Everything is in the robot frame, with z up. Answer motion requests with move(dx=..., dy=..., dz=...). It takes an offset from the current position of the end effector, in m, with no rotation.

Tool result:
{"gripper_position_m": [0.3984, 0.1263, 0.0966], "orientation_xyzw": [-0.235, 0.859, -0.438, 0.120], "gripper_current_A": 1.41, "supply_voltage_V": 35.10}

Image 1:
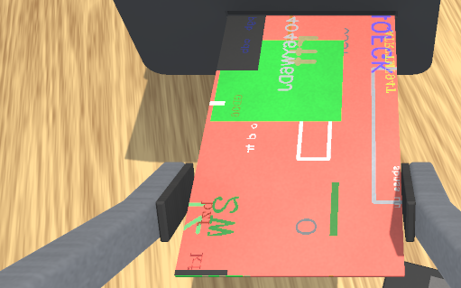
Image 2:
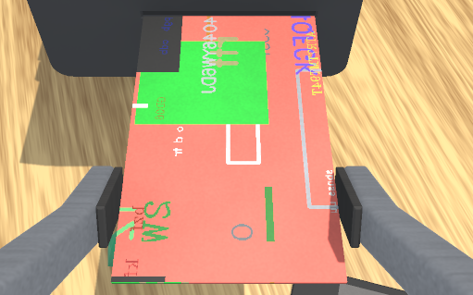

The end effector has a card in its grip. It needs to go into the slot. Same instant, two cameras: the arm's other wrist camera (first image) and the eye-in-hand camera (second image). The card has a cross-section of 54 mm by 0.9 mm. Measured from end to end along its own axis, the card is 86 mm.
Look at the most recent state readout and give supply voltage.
35.10 V
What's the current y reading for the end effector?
0.1263
